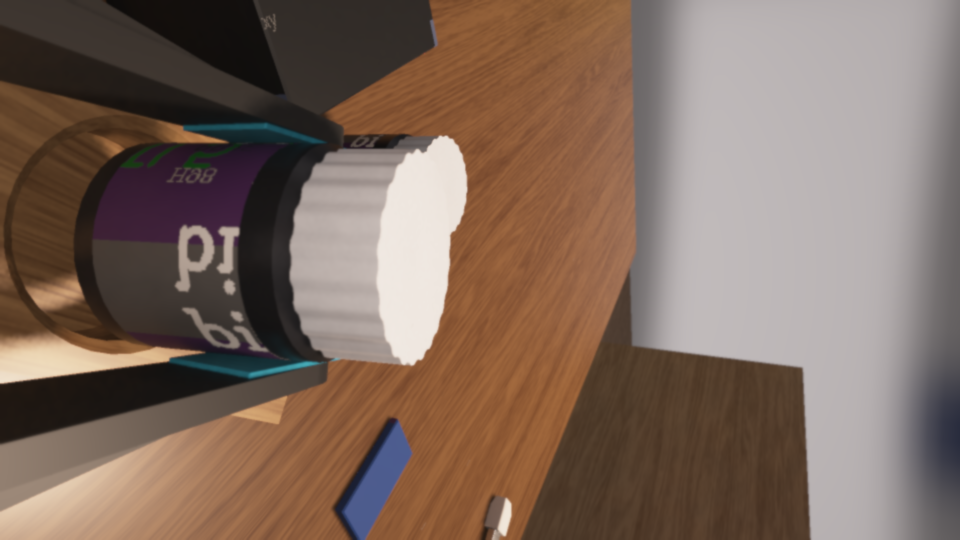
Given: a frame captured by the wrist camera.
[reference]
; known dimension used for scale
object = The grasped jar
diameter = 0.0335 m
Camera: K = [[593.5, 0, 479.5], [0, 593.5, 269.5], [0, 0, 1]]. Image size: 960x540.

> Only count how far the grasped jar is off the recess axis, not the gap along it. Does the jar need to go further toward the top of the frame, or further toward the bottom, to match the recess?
Further toward the top

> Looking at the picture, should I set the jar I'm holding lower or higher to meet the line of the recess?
higher

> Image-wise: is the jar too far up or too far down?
Too far down

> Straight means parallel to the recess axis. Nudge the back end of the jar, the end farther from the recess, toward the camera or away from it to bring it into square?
Toward the camera

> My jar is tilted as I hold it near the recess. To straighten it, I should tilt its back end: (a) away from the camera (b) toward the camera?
b

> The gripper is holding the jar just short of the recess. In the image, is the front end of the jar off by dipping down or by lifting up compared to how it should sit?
down

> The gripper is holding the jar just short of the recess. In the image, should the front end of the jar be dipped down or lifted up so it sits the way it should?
up
